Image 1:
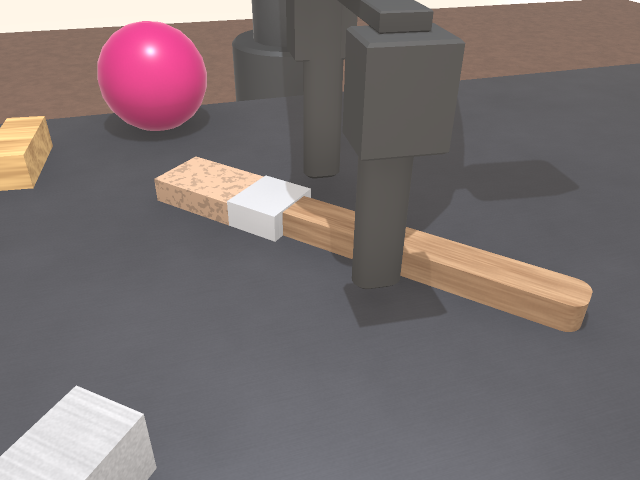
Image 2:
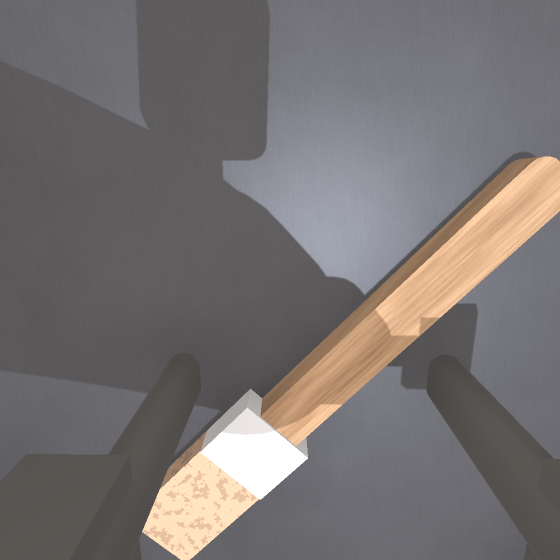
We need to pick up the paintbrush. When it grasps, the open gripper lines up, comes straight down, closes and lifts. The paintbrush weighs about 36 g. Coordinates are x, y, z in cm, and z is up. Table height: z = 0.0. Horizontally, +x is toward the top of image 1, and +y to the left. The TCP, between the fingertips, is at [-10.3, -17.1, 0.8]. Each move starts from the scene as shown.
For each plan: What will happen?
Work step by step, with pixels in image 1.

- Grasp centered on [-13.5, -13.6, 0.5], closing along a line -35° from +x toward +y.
Open fingertips: [185, 323] and [317, 225]
Their height above the table: 0.5 cm
Way in: a finger hits the paintbrush at [326, 213].
Answer: A finger hits the paintbrush on the way in.

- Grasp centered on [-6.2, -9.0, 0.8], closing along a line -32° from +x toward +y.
Open fingertips: [118, 211] and [232, 150]
Their height above the table: 0.8 cm
Way in: clear.
The fingers overlap it by 0.4 cm from their tips.
Width at the pads: 3.0 cm
Once gripped, the pads press on it head-on.
Weight: about 36 g
Center of mass: [322, 224], 8.2 cm horizontally from the middle of where it's gripped
The pads can hold that.
Answer: It's held firmly, and lifts cleanly.

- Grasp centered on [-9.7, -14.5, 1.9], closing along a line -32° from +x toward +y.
Open fingertips: [228, 232] and [334, 159]
Their height above the table: 1.9 cm
Way in: clear.
Between the pads: nothing. They close 0.6 cm short of it.
Answer: The fingers miss it, and close on air.
